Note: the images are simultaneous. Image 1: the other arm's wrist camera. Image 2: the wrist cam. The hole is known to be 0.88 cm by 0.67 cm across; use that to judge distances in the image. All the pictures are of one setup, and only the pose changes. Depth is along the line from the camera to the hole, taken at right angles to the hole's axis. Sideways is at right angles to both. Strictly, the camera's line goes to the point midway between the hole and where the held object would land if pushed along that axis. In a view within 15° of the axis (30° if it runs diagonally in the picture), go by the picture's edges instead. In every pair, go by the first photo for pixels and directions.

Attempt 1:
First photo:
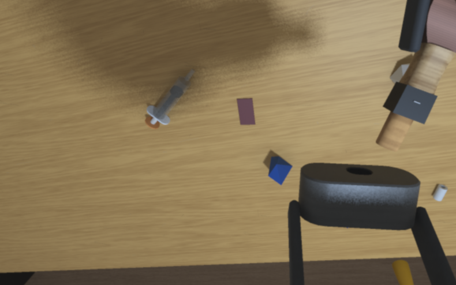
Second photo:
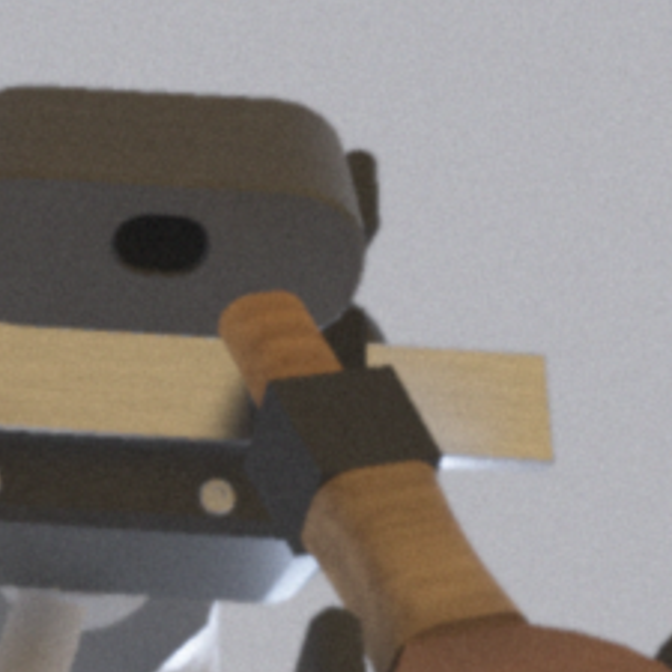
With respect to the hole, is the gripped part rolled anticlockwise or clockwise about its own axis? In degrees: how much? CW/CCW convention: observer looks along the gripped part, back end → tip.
Clockwise, 3.1 deg
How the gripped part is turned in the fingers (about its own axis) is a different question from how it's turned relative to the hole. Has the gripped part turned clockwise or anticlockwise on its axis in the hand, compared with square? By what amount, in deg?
Clockwise, 3.6 deg

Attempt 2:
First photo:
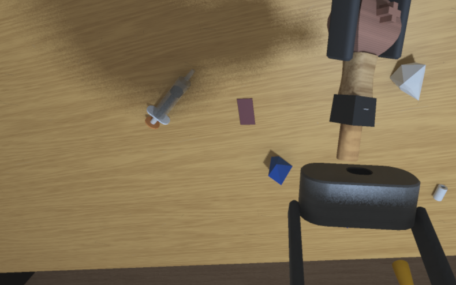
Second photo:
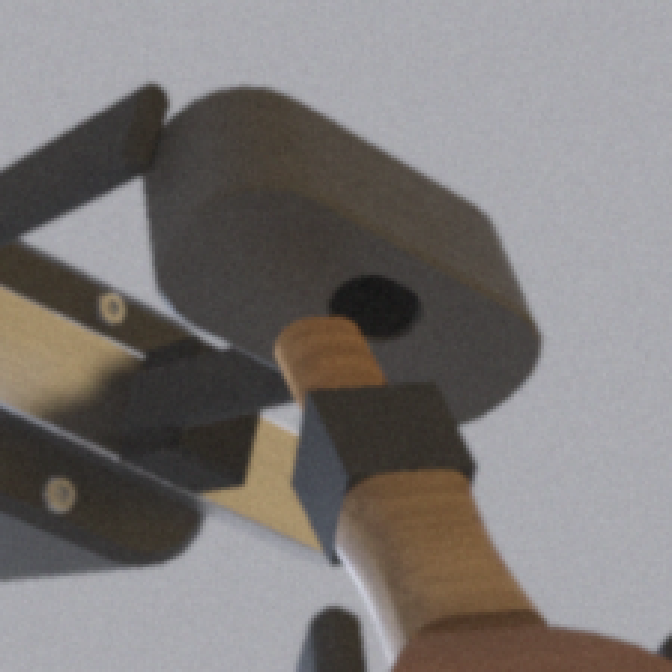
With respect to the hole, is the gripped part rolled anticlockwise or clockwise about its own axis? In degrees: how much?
Anticlockwise, 31.7 deg
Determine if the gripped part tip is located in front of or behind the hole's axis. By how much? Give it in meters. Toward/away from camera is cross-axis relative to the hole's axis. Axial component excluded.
In front, 0.0046 m
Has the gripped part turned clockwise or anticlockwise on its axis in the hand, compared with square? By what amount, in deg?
Anticlockwise, 0.7 deg
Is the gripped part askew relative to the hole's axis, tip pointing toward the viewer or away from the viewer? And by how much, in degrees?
Toward, 8.6 deg
